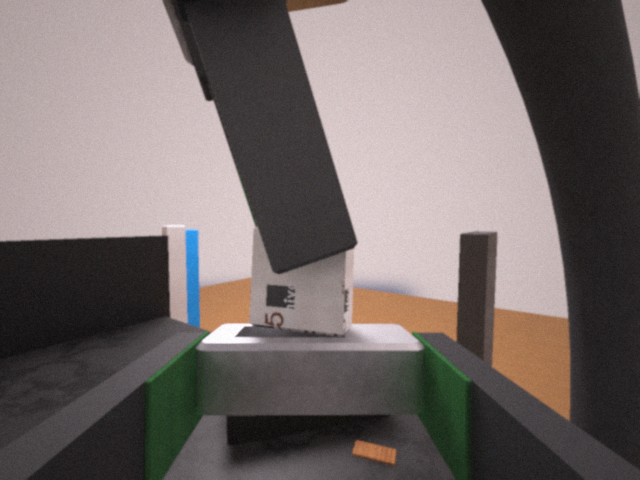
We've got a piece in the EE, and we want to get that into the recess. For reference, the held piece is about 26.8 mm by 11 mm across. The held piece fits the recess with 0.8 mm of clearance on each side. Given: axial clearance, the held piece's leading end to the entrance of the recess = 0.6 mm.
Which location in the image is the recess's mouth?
(291, 331)

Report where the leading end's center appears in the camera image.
(301, 327)

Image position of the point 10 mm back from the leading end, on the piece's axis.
(302, 291)

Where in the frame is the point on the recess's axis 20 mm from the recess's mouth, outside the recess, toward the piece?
(291, 258)

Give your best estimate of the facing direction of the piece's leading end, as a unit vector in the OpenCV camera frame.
[-0.04, 1.00, -0.04]

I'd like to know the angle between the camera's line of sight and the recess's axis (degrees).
76

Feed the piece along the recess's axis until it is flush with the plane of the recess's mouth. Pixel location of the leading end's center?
(301, 329)

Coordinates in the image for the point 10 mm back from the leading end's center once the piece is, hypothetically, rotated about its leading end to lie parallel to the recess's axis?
(301, 291)

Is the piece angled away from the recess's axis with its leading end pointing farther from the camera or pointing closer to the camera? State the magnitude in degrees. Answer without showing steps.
0°

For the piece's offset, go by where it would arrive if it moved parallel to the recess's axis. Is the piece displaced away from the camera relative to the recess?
Yes

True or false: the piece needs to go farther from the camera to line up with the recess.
False

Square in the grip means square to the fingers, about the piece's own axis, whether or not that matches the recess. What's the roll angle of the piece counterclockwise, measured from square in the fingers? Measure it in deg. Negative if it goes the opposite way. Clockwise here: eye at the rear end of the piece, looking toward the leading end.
-30

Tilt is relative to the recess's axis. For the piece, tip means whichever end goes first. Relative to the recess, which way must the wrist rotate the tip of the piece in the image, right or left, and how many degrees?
Right, 2 degrees

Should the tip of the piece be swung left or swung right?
It should be swung right.

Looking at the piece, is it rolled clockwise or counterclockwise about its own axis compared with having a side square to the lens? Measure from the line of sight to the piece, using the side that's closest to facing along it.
Clockwise

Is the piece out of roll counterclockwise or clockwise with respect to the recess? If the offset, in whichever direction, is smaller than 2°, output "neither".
Clockwise
